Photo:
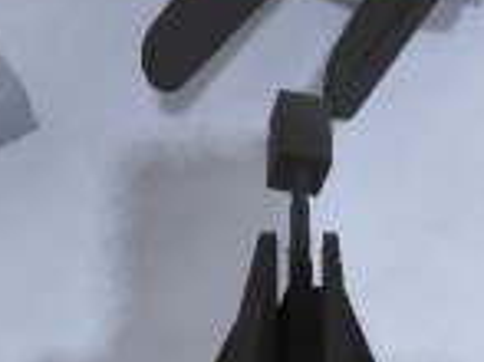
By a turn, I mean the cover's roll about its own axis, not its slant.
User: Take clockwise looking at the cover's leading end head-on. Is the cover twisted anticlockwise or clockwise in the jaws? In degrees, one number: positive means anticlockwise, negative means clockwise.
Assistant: 16.2
